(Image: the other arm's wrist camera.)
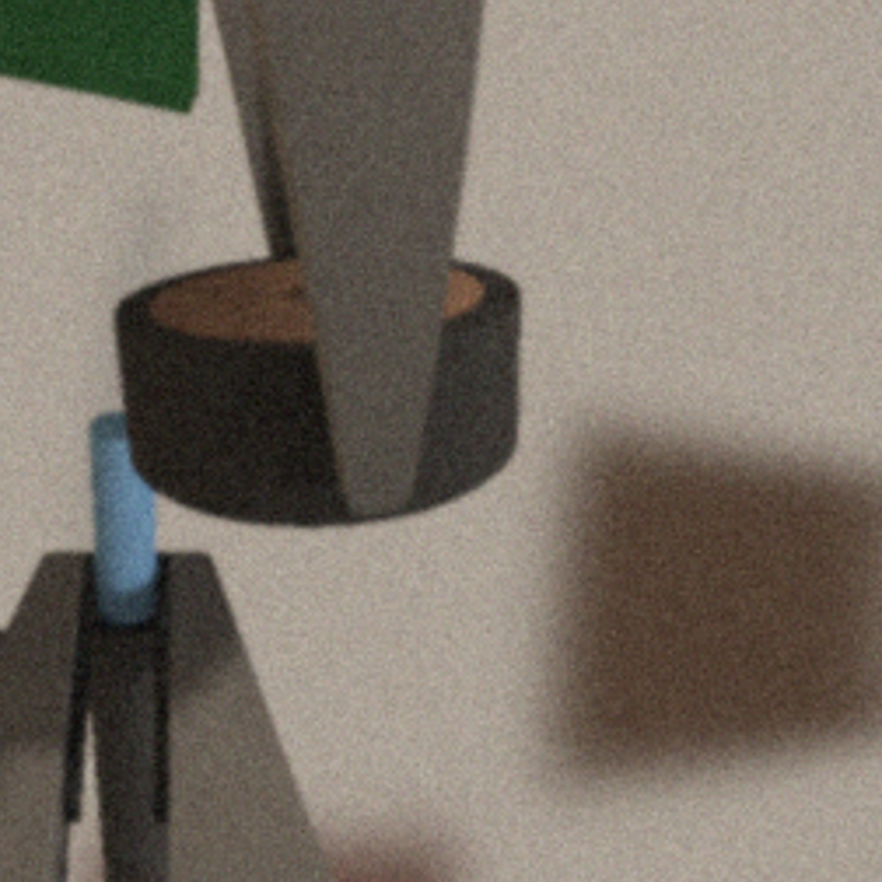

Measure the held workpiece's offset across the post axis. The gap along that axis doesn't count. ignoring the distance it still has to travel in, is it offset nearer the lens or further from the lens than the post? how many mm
nearer the lens, 9.1 mm
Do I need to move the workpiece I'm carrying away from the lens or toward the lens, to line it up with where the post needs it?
I need to move it away from the lens.
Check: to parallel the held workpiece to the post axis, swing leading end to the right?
No
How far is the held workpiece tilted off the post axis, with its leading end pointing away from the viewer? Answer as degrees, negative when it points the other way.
-3
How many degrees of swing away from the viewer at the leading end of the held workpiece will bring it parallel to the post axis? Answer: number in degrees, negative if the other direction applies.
3
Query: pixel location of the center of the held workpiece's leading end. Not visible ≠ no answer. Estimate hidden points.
(323, 440)
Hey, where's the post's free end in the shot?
(121, 424)
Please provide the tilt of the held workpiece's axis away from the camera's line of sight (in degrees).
67°
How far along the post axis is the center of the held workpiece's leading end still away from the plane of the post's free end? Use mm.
2.6 mm
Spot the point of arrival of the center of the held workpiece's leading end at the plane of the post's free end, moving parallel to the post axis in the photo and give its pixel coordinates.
(322, 459)
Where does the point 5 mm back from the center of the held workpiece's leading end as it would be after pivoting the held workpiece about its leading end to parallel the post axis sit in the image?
(325, 400)
